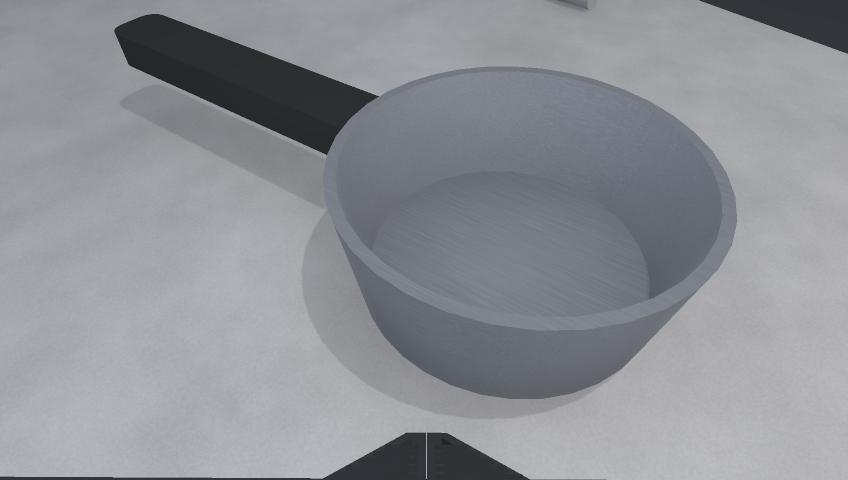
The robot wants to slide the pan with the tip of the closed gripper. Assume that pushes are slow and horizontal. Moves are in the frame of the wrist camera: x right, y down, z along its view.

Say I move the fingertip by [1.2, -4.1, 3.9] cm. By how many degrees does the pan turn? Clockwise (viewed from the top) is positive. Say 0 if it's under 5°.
0

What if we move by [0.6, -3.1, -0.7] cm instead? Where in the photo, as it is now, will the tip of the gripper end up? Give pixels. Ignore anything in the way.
[457, 294]

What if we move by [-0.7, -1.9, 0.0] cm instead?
[391, 349]

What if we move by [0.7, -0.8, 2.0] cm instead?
[456, 377]
